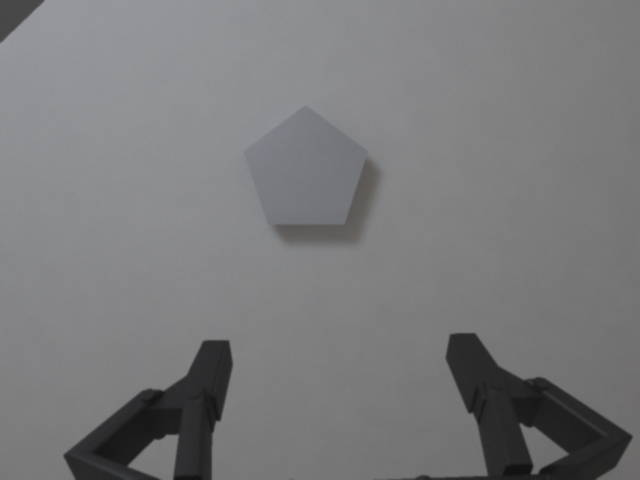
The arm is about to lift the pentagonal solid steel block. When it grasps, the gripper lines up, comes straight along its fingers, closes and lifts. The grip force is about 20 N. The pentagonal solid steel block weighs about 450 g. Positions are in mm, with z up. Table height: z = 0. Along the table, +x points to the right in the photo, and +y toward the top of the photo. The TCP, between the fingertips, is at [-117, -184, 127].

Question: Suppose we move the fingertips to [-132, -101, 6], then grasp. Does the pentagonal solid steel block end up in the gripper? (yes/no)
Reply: yes
